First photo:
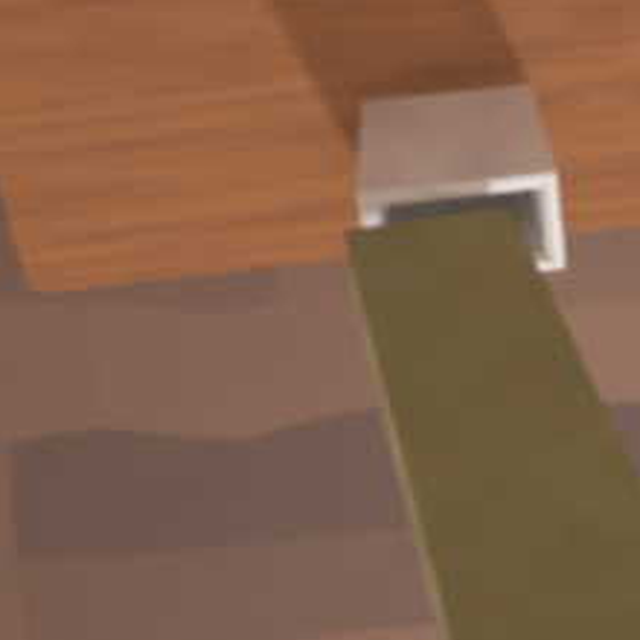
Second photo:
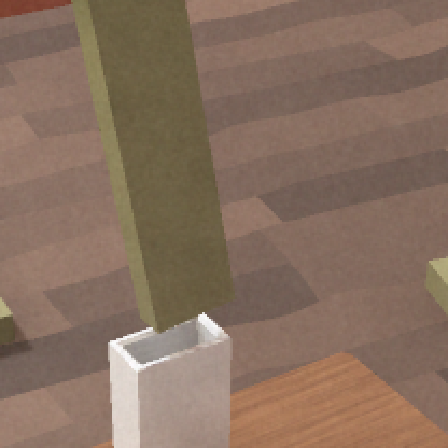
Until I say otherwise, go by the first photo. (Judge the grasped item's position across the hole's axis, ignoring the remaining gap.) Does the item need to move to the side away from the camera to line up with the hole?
Yes

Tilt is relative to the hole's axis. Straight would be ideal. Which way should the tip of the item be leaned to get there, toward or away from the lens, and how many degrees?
Away from the lens, 5°

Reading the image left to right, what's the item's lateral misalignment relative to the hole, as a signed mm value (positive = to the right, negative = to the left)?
-5 mm

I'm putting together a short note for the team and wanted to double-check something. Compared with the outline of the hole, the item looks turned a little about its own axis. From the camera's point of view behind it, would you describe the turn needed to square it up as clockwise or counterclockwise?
Counterclockwise

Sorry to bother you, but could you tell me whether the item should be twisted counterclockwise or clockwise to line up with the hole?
Counterclockwise

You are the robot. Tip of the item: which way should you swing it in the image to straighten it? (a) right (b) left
a

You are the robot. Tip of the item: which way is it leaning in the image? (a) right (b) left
b

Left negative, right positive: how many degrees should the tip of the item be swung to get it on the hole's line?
7°
